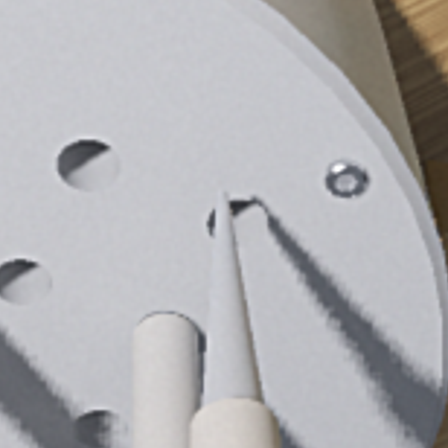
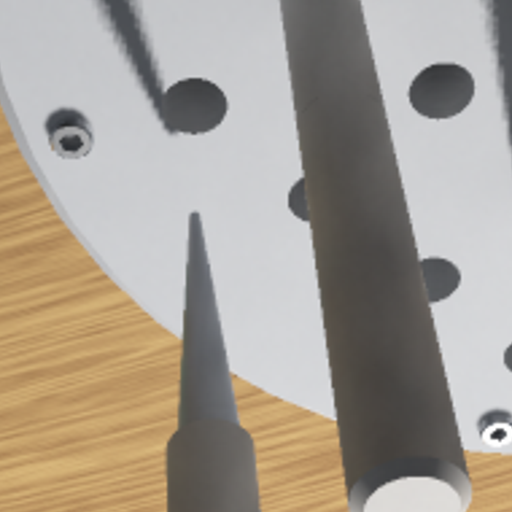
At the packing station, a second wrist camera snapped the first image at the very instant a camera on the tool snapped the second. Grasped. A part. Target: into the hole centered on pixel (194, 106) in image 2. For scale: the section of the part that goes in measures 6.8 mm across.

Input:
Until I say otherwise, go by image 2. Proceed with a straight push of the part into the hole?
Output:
No. Move the part 0.011 m toward the viewer. Then slide it straight in.
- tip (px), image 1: (222, 194)
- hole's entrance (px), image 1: (237, 223)
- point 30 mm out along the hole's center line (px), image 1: (253, 385)
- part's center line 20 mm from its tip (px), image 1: (228, 303)
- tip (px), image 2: (194, 216)
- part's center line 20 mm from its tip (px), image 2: (201, 325)
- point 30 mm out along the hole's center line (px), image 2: (199, 262)
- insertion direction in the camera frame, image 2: [-0.05, -0.64, 0.77]
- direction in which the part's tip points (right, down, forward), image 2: [-0.07, -0.63, 0.77]
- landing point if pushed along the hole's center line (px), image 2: (193, 179)
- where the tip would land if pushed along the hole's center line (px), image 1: (219, 158)
